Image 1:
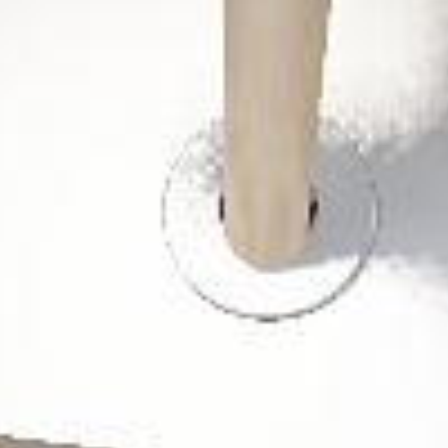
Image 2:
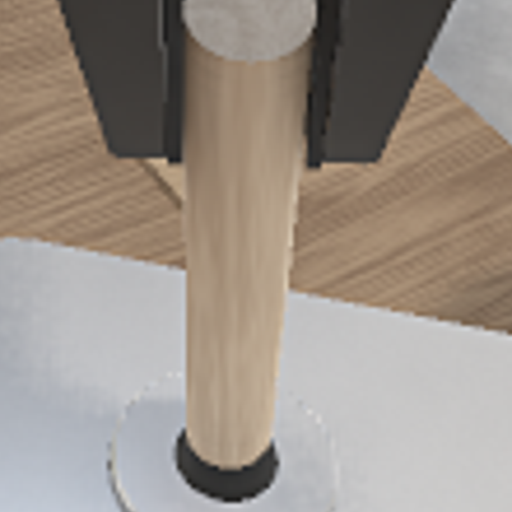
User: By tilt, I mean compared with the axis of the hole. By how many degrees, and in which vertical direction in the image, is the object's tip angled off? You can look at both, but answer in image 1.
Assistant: 12° down
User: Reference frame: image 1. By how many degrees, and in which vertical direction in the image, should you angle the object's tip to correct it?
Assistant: 12° up
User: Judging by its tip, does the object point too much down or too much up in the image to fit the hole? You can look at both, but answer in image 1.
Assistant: down
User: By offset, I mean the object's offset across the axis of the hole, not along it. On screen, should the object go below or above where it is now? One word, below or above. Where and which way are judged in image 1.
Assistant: above
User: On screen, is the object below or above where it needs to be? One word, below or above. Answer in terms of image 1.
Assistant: below
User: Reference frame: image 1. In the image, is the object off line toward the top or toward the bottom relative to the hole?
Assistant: Toward the bottom
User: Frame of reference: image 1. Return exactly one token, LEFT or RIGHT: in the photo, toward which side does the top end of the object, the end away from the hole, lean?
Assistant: RIGHT
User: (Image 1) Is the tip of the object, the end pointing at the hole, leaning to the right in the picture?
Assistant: No
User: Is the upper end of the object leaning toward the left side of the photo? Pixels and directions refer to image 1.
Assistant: No
